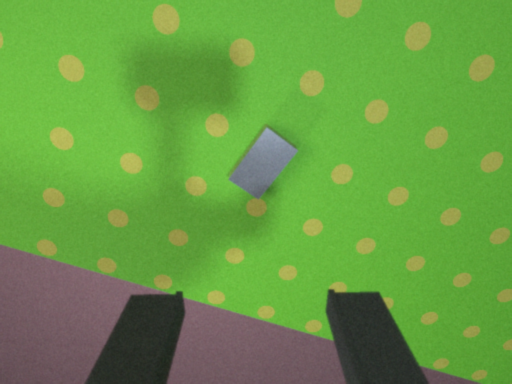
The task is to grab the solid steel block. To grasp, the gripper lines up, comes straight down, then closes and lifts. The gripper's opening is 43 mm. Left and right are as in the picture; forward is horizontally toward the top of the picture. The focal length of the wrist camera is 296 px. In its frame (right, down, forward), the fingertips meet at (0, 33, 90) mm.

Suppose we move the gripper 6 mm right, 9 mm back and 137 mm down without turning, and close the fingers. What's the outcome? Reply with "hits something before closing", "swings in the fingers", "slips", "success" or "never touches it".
hits something before closing

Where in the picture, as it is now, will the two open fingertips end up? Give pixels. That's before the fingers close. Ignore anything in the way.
(233, 173) and (292, 172)

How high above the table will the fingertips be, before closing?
8 mm
